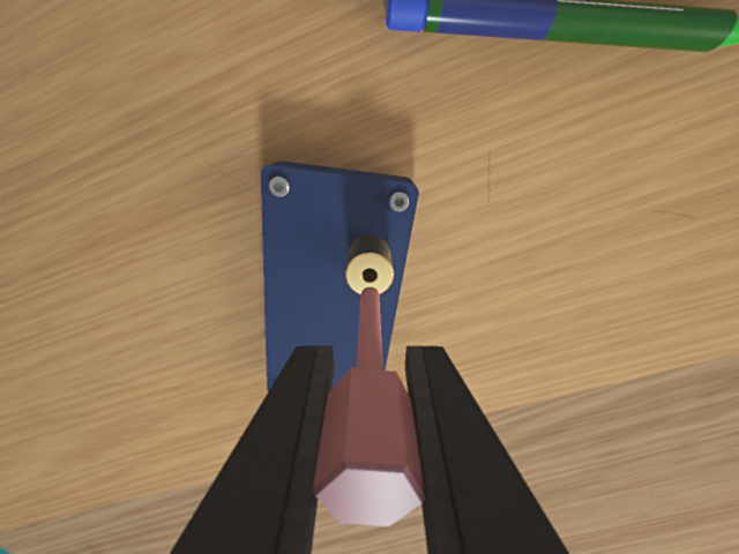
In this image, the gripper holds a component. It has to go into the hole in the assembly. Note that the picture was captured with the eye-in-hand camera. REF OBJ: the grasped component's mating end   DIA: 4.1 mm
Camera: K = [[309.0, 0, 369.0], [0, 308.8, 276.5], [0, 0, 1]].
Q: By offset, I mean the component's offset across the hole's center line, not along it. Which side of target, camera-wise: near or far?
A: Near.

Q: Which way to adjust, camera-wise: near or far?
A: Far.
